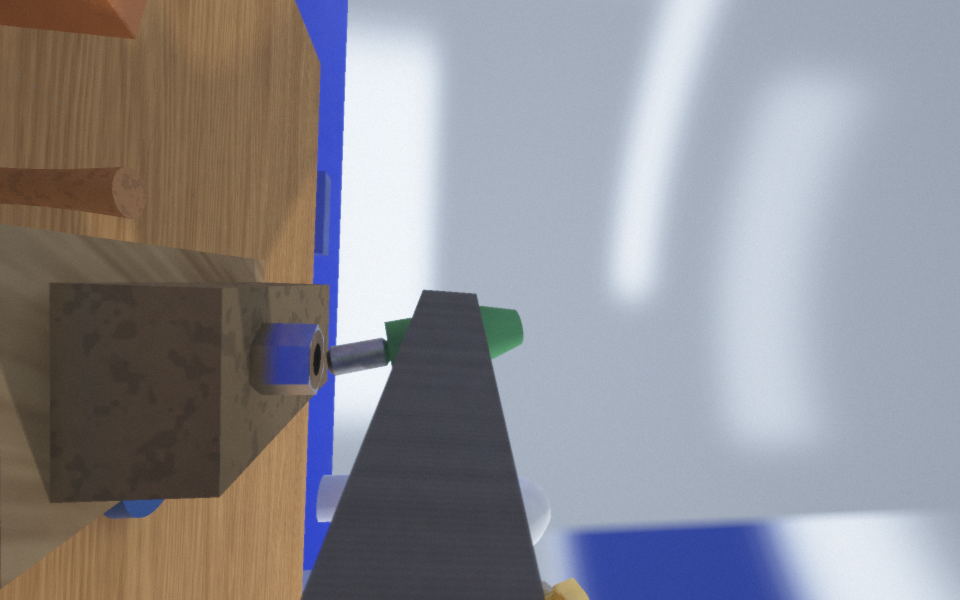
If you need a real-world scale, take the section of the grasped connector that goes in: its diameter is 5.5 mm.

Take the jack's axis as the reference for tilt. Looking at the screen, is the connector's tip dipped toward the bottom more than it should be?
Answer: Yes
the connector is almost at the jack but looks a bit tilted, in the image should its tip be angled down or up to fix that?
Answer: its tip should be angled up.
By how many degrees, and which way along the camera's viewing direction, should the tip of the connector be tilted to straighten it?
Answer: 3° away from the camera
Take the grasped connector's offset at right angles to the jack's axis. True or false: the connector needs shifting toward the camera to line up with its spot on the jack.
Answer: True
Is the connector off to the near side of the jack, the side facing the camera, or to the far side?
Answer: far
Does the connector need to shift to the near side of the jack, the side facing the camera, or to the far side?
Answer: near
